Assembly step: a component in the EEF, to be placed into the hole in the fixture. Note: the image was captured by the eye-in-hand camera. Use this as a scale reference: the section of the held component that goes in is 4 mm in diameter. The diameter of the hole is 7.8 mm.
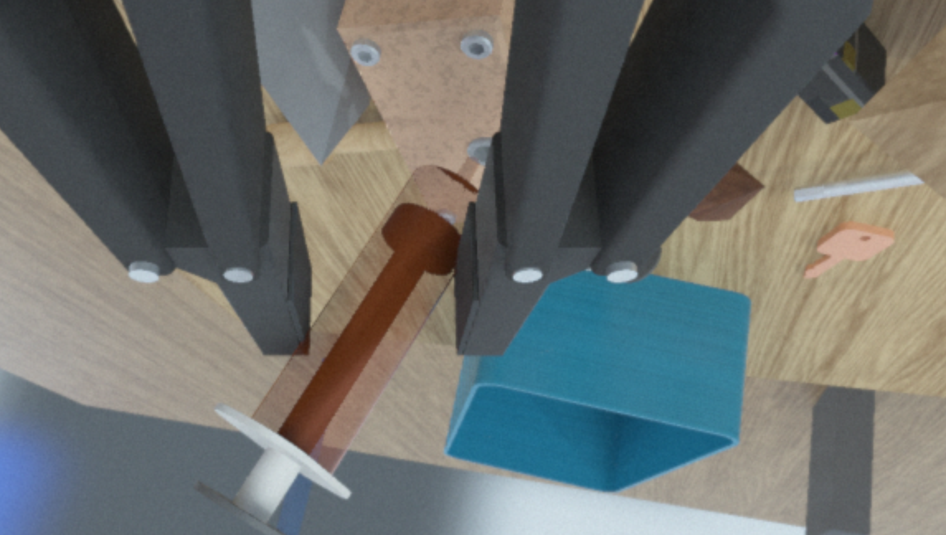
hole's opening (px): (488, 154)
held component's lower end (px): (474, 160)
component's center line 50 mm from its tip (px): (365, 330)
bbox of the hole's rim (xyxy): [473, 145, 503, 163]
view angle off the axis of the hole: 56°
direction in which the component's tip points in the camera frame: [0.51, -0.82, 0.24]
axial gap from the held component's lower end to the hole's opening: 11 mm
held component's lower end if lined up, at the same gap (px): (480, 191)
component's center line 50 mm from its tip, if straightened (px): (430, 354)
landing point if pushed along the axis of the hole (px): (482, 122)

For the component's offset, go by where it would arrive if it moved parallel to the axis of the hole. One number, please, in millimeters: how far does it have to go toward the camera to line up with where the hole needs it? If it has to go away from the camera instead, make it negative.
-13 mm

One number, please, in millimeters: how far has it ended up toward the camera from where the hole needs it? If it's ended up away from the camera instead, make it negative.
+13 mm

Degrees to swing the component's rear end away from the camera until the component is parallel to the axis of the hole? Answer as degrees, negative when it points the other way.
-1

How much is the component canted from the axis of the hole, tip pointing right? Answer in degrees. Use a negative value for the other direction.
18

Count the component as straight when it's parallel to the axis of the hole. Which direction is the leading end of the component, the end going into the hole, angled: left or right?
right
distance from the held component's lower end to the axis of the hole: 13 mm
